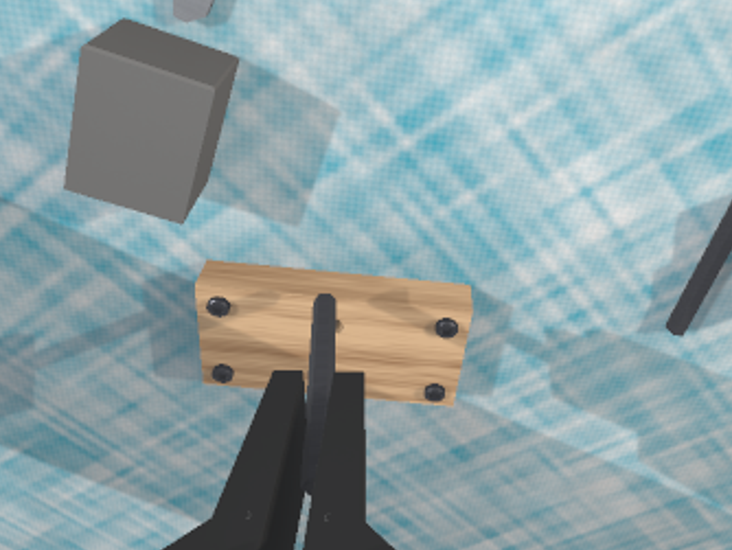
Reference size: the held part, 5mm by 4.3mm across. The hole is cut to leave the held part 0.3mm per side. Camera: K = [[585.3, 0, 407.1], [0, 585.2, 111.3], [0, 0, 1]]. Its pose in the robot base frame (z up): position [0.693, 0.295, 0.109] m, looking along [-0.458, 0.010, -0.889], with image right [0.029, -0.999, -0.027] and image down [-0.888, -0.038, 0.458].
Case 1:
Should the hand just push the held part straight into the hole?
Not yet. Swing the held part's back end 7° to the left, pivoting on its tip. Twist it 5° clockwise, as seen from its back end. Shift the held part 3 mm to the right and 16 mm further from the camera. Then push it straight in.

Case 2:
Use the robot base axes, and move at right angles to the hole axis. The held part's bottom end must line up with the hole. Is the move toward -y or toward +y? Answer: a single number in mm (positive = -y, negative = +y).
0

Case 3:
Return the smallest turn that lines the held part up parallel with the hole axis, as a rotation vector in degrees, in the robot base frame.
[-7, 1, 0]

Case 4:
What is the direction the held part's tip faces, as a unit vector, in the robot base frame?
[0.02, 0.12, -0.99]
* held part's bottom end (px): (324,300)
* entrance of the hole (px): (332,327)
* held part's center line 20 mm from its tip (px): (321,381)
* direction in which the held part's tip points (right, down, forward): [-0.09, -0.48, 0.88]
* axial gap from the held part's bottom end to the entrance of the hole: 7 mm
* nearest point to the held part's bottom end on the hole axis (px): (328,351)
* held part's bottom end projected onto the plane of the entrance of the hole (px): (329,276)
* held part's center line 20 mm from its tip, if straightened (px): (308,380)
